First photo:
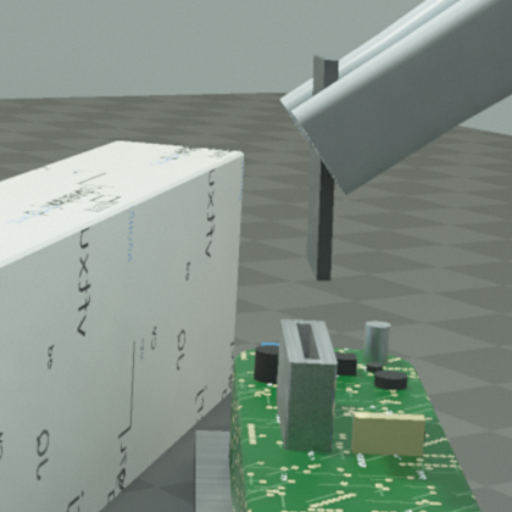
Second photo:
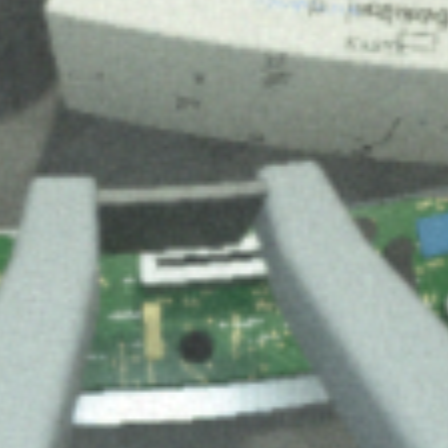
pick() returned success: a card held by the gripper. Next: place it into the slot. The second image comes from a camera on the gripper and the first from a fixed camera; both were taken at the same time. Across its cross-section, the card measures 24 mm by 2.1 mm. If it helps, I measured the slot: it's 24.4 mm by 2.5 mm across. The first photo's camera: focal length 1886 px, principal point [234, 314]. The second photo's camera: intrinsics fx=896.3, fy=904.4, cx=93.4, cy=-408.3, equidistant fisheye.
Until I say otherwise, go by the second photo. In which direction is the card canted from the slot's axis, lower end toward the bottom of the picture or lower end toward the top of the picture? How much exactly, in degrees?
1° down

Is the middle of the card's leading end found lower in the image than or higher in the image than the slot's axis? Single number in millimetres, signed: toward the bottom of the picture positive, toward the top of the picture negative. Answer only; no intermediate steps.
0

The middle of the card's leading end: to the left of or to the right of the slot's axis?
Left

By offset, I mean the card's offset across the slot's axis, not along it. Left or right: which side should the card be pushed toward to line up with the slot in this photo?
right

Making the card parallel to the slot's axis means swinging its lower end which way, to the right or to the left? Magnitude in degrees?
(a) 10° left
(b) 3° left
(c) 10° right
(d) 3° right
d
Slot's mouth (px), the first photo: [307, 340]
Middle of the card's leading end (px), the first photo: [318, 269]
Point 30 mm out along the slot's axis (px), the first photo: [319, 152]
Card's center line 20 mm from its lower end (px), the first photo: [322, 137]
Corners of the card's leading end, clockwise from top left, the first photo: [306, 259], [319, 259], [330, 281], [316, 281]
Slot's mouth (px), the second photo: [222, 258]
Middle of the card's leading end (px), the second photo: [168, 247]
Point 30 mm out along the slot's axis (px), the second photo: [234, 218]
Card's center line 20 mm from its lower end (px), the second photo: [177, 216]
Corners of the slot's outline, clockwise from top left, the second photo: [154, 257], [288, 244], [289, 256], [155, 269]
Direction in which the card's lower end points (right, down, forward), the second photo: [0.00, 0.83, 0.56]
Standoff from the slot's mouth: 13 mm
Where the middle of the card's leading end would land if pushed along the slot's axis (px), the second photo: [167, 263]
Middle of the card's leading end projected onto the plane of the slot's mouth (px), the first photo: [312, 355]

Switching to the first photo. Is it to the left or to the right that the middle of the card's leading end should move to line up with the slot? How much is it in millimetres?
1 mm left
